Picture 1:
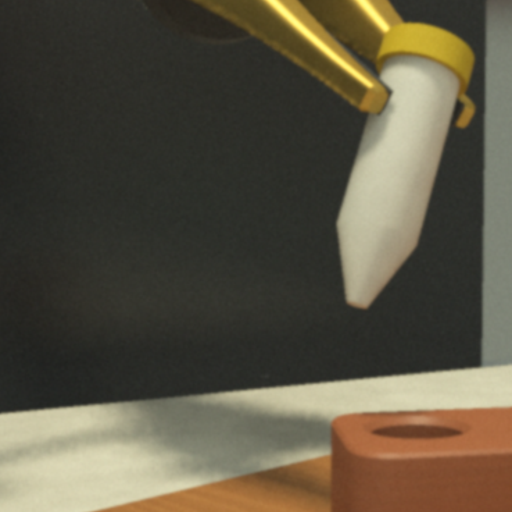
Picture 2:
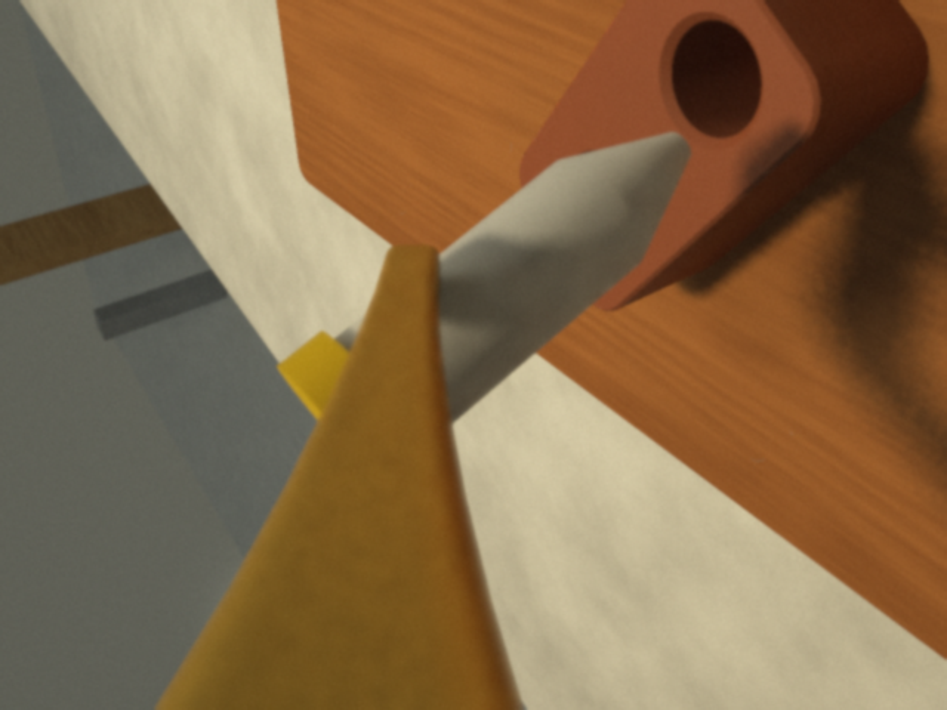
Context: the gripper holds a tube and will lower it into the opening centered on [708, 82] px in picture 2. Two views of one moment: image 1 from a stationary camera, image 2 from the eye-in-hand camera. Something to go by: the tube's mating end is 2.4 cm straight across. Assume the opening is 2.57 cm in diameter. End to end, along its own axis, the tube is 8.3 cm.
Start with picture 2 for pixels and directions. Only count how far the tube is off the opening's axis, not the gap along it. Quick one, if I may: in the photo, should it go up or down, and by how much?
Up, 10.0 mm

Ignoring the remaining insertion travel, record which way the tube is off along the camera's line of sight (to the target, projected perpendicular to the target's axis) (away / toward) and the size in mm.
Toward, 19.5 mm

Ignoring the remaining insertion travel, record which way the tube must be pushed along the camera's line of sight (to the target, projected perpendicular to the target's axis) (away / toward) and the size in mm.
Away, 19.5 mm

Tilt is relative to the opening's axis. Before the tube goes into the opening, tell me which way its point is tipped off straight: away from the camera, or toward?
Toward

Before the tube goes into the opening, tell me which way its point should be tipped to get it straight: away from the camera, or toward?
Away

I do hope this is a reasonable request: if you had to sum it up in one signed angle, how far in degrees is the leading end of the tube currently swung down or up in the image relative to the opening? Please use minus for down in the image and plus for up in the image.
+18°

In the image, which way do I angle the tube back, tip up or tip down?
Tip down
